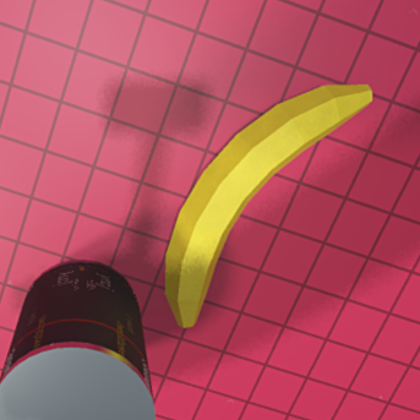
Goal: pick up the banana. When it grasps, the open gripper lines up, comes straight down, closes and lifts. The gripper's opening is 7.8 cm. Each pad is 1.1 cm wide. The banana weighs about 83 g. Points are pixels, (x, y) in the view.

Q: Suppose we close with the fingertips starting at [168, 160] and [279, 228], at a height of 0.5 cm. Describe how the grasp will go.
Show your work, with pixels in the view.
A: Way in: clear.
The fingers overlap it by 2.2 cm from their tips.
Width at the pads: 3.1 cm
Once gripped, the pads press on it head-on.
Weight: about 83 g
Center of mass: [237, 194], 0.7 cm horizontally from the middle of where it's gripped
The pads can hold that.
Answer: It's held firmly, and lifts cleanly.
